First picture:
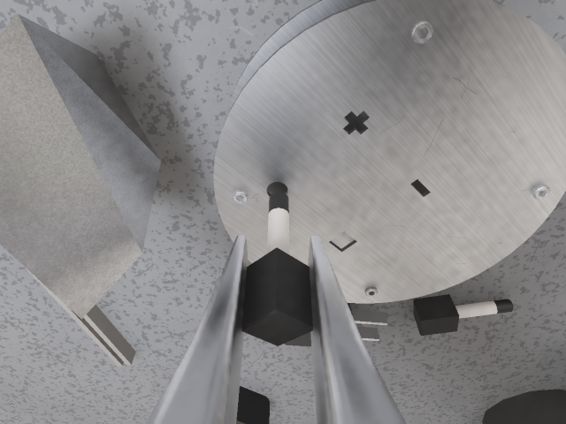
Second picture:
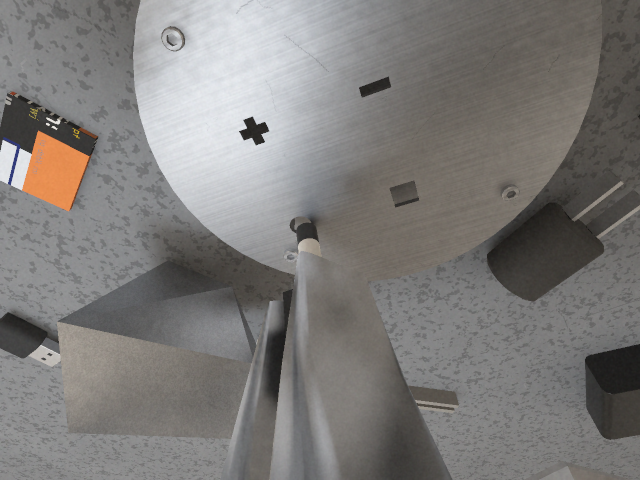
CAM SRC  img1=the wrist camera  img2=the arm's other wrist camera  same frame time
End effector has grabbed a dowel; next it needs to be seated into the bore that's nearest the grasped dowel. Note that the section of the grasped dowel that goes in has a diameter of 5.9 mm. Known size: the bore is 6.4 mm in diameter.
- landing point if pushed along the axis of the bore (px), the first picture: [279, 194]
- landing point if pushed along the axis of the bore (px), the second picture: [306, 226]
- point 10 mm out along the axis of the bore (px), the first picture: [277, 211]
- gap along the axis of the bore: 1.4 mm
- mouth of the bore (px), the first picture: [277, 190]
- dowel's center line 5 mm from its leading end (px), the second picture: [307, 240]

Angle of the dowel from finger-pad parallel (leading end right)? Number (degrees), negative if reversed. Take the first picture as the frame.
0
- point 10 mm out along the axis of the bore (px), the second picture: [299, 247]
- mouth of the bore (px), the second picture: [300, 225]

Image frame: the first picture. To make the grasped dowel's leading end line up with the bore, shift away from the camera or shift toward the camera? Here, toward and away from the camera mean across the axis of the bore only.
toward

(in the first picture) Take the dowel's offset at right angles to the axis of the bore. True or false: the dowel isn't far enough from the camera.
False
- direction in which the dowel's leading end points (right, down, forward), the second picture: [-0.12, -0.67, 0.73]
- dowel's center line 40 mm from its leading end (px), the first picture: [277, 320]
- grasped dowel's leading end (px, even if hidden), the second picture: [306, 229]

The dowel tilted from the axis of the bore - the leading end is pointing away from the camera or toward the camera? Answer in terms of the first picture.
toward
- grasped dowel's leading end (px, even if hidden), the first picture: [279, 197]

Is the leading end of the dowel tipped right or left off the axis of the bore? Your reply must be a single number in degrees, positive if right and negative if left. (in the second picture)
-7
